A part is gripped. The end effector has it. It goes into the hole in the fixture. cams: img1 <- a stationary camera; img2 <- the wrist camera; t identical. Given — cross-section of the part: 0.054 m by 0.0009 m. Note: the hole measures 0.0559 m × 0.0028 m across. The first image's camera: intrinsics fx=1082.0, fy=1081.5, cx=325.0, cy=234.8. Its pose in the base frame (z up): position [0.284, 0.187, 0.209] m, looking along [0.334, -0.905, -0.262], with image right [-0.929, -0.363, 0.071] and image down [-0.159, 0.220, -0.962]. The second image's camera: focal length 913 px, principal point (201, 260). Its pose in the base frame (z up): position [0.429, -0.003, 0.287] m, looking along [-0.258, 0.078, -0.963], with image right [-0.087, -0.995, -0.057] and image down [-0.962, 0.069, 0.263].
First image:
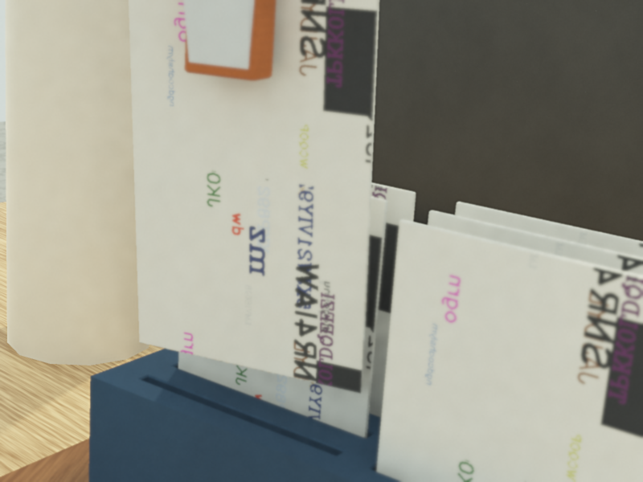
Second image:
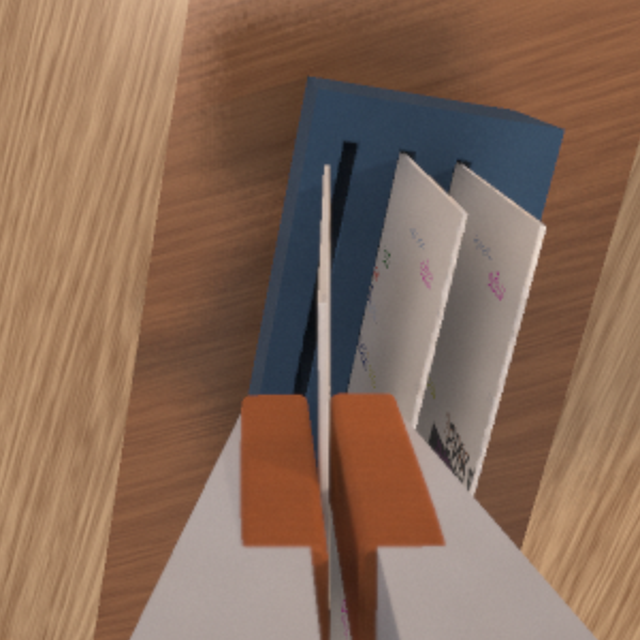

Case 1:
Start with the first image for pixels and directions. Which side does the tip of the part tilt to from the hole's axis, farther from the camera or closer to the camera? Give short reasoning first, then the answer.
If it were straight, the part would be seen about 68° from end-on
It's seen about 64° from end-on
Its rear end leans 68 - 64 = 4° closer to the camera, so its tip points farther from the camera
Answer: Farther

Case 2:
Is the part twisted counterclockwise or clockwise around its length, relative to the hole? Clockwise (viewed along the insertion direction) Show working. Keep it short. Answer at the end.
Across its tip, its midline runs from (145, 343) to (355, 391)
Matched to the hole, that would run from (159, 335) to (343, 401)
So it's rolled about 11° counterclockwise
Answer: Counterclockwise

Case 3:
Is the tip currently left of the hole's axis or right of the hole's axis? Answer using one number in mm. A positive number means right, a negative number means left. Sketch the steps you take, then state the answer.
Tip at (246, 366), hole at (235, 412)
Gap along the axis ≈ 11.4 mm
Pushed straight in, it lands at (243, 414)
Its miss has a component of 7.9 px right
Scale that way ≈ 4.57 px/mm
Offset = 7.9 / 4.57 = 1.7 mm
Answer: 1.7

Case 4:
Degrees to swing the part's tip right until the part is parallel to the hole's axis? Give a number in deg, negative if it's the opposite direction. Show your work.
Tip at (246, 366)
50 mm back along its center line: (247, 141)
If it were straight, that would be at (258, 138)
The difference has a component of 11.6 px left
At about 4.94 px/mm, that's 11.6 / 4.94 = 2.3 mm
Its rear end leans asin(2.3 / 50) = 3° that way, so its tip points right
Answer: -3

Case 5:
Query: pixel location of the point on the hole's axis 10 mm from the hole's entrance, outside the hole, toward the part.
(238, 370)

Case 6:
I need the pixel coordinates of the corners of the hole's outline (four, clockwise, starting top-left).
(139, 378), (148, 375), (343, 450), (336, 455)

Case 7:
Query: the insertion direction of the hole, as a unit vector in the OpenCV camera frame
[-0.07, 0.96, 0.26]

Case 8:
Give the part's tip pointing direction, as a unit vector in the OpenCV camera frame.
[-0.03, 0.94, 0.33]

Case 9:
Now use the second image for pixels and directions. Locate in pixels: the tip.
(327, 304)

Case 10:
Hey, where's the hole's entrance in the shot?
(323, 278)

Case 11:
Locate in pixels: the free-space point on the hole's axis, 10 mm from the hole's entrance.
(327, 292)

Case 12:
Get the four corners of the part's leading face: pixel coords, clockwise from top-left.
(324, 172), (329, 172), (330, 427), (325, 427)

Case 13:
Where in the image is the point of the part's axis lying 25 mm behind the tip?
(326, 349)

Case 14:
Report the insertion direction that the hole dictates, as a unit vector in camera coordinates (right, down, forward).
[0.06, -0.26, 0.96]

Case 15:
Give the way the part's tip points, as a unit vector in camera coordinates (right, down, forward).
[0.14, -0.25, 0.96]

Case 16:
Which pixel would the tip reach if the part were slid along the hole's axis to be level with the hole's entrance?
(323, 287)

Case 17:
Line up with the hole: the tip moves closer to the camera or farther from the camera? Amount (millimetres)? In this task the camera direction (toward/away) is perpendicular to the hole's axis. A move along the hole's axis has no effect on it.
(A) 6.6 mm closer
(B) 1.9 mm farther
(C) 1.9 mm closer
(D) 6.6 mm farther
C
